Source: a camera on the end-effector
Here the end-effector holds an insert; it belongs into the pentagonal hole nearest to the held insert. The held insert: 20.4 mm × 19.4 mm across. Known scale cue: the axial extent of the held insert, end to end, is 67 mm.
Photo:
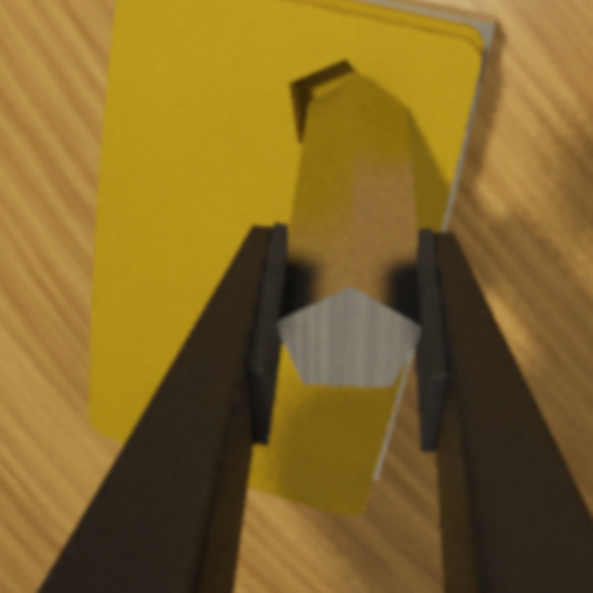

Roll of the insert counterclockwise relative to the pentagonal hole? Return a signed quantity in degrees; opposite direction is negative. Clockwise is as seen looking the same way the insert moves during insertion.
+8
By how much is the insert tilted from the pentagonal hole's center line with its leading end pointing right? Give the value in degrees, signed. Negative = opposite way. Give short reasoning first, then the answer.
Leading end at [357, 119]
50 mm back along its center line: [351, 267]
If it were straight, that would be at [291, 212]
The difference has a component of 56.8 px right
At about 6.35 px/mm, that's 56.8 / 6.35 = 8.9 mm
Its tail end leans asin(8.9 / 50) = 10° that way, so its leading end points left
Answer: -10
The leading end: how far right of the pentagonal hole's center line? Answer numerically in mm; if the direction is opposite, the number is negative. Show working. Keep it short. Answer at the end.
Leading end at [357, 119], pentagonal hole at [335, 110]
Gap along the axis ≈ 3.8 mm
Pushed straight in, it lands at [360, 113]
Its miss has a component of 24.9 px right
Scale that way ≈ 4.53 px/mm
Offset = 24.9 / 4.53 = 5.5 mm
Answer: +5.5
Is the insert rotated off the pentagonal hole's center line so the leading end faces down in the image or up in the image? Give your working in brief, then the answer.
Leading end at [357, 119]
50 mm back along its center line: [351, 267]
If it were straight, that would be at [291, 212]
The difference has a component of 54.8 px down in the image
At about 5.78 px/mm, that's 54.8 / 5.78 = 9.5 mm
Its tail end leans asin(9.5 / 50) = 11° that way, so its leading end points up in the image
Answer: up
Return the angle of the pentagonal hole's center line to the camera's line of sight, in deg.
21
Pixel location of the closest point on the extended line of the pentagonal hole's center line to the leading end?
[331, 115]
